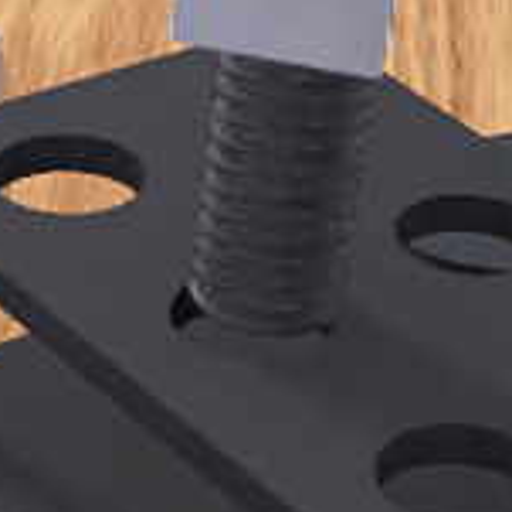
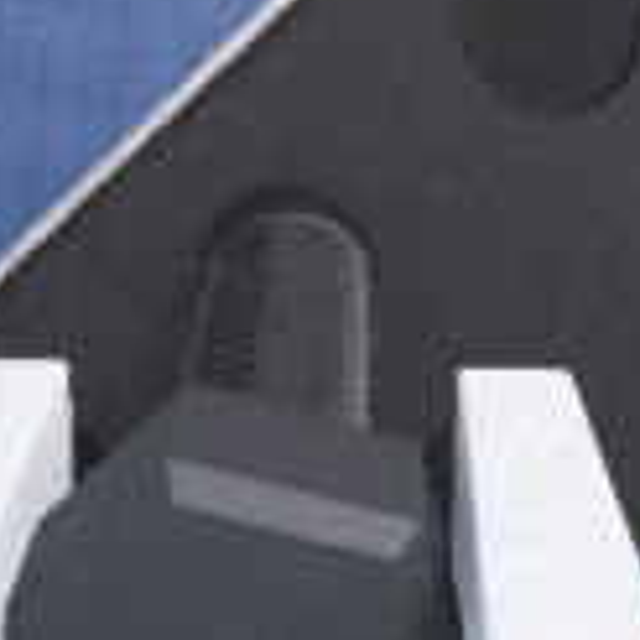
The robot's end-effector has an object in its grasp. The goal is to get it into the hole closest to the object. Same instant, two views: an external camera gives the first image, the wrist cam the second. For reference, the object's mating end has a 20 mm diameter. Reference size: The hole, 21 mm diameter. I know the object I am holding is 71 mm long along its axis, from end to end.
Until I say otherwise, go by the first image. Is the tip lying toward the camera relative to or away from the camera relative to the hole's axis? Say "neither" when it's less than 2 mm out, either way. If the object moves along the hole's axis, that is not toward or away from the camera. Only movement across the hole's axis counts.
neither
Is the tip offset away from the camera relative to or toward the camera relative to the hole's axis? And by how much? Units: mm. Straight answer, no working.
Away, 0.7 mm
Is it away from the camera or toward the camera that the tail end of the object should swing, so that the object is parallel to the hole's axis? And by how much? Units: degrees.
Toward, 3 degrees
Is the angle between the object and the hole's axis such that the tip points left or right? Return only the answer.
Left
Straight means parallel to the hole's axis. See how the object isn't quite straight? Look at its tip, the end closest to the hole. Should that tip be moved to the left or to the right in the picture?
Right
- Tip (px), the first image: (266, 299)
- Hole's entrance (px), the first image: (252, 314)
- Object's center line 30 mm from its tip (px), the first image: (295, 88)
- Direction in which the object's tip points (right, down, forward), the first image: [-0.20, 0.86, 0.48]
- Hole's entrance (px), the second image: (286, 271)
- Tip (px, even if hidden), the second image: (292, 289)
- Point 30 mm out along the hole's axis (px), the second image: (251, 373)
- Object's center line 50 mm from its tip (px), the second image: (258, 531)
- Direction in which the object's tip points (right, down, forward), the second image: [0.00, -0.22, 0.98]
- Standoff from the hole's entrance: 1.9 mm
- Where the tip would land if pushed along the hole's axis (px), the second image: (294, 283)
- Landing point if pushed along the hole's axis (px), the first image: (265, 311)
